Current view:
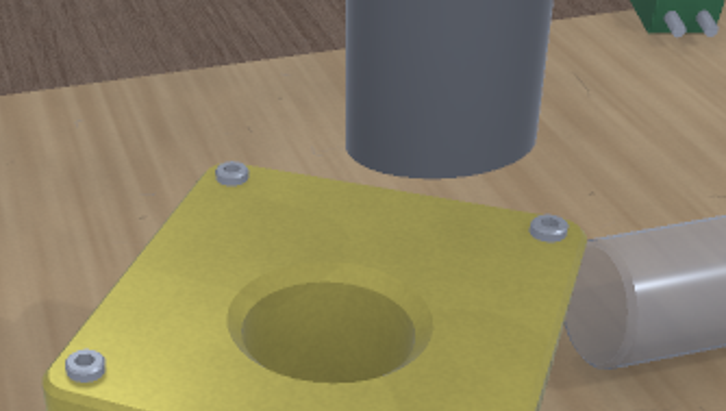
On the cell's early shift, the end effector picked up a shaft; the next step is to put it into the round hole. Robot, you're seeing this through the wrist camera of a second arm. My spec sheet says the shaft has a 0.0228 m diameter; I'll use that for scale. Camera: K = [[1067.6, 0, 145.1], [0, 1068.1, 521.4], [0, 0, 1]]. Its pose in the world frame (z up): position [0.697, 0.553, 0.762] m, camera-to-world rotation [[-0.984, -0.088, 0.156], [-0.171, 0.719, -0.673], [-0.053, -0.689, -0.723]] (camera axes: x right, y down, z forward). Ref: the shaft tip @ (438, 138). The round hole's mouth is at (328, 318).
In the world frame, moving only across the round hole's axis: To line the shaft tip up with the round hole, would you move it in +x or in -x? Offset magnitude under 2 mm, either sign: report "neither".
+x
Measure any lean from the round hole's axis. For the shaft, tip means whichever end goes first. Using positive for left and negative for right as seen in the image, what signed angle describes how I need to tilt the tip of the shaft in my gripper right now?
5°
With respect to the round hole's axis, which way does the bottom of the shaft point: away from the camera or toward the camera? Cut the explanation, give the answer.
toward
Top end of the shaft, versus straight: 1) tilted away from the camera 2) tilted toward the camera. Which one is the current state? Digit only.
1
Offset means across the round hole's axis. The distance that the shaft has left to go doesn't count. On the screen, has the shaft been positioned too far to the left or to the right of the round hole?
It has been positioned too far to the right.
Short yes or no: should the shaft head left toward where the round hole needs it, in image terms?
Yes
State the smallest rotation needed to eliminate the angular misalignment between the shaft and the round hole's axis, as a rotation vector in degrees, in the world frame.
[-4, -5, 0]
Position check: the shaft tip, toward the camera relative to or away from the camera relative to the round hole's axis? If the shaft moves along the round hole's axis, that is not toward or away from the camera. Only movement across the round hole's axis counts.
away
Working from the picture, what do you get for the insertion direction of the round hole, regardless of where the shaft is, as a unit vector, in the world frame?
[0.00, 0.00, -1.00]
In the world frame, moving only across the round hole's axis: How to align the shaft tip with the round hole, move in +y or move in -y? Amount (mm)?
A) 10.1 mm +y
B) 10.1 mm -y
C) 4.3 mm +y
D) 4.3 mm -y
A
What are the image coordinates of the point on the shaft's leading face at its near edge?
(436, 179)
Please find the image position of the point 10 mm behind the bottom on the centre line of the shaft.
(444, 55)
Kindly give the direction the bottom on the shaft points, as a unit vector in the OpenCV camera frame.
[0.12, 0.75, 0.66]
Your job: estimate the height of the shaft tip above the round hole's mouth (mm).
20.5 mm
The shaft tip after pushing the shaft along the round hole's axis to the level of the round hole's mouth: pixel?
(417, 280)
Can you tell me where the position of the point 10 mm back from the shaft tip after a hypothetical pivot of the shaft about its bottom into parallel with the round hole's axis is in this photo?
(451, 57)
